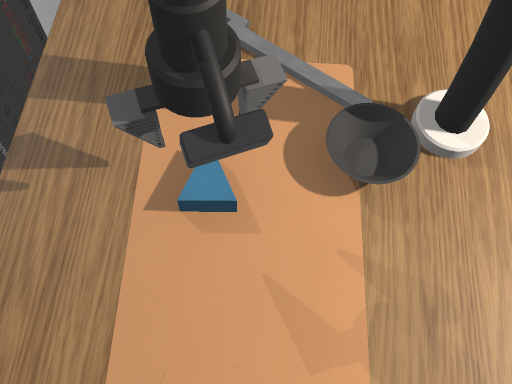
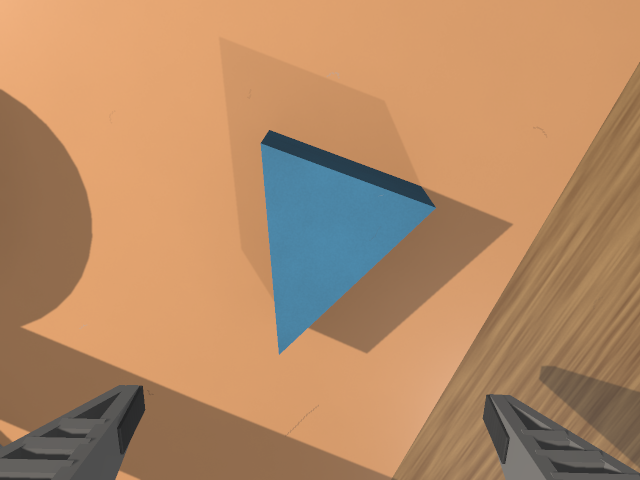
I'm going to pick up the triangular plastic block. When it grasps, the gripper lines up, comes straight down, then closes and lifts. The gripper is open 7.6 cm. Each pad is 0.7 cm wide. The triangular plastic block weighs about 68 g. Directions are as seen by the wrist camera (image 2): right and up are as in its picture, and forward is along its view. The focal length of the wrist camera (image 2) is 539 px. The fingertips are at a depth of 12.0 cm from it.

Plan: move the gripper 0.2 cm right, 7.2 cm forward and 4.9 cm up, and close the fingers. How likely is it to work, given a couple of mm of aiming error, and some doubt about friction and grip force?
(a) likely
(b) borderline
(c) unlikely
b

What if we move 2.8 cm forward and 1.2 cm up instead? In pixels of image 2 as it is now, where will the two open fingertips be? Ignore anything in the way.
[177, 322] and [453, 329]
